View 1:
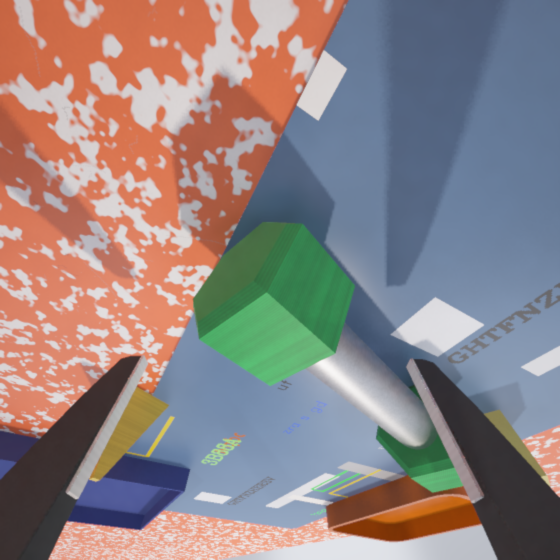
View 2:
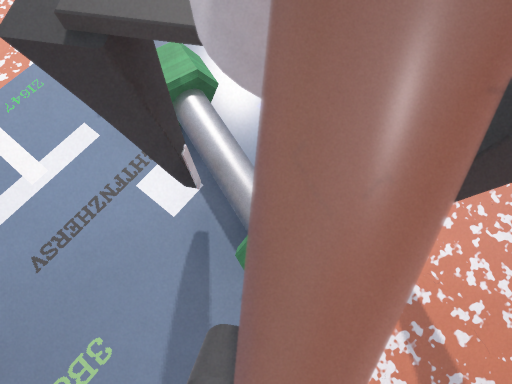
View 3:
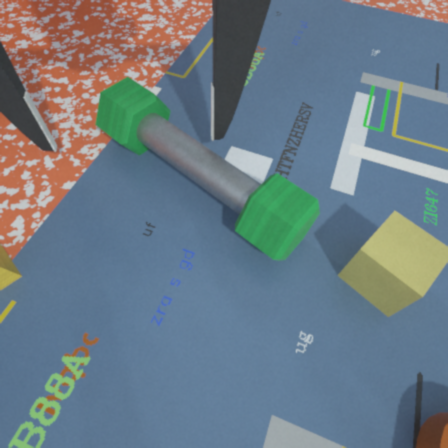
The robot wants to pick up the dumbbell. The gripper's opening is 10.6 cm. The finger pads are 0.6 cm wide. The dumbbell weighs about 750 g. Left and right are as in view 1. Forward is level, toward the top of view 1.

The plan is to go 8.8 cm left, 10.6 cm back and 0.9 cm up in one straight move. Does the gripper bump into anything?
Yes
